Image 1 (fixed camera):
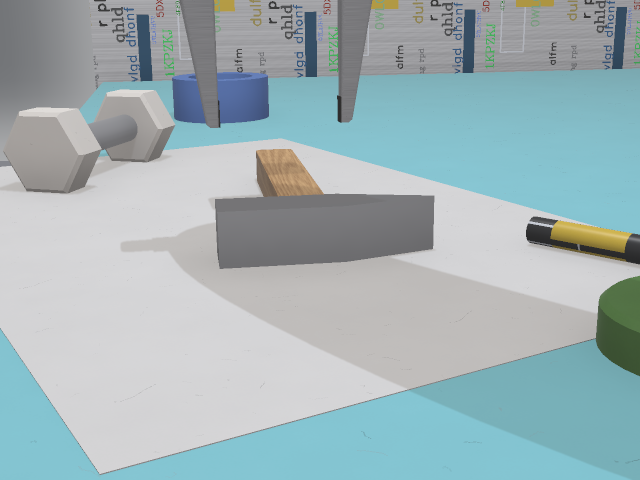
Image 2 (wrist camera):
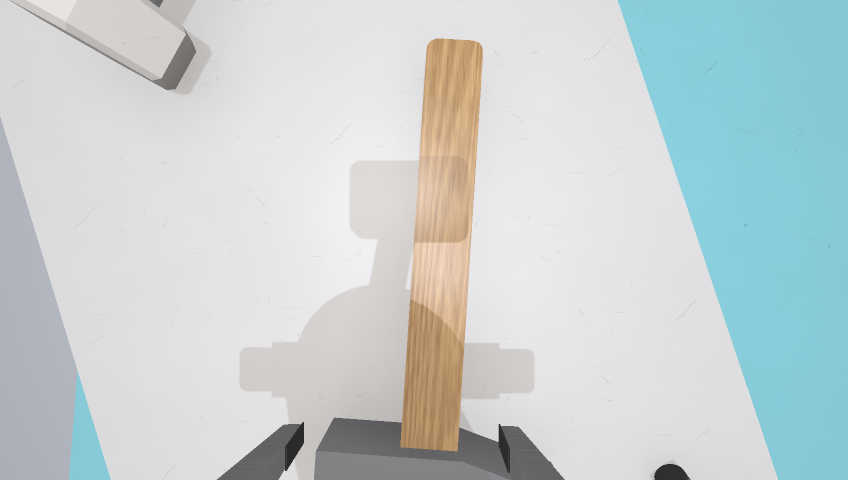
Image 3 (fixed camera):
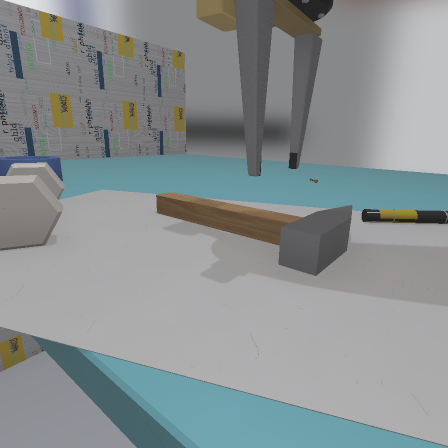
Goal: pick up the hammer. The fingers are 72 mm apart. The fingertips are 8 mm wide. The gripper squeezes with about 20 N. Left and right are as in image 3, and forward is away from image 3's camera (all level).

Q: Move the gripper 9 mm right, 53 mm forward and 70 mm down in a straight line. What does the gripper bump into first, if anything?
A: The hammer
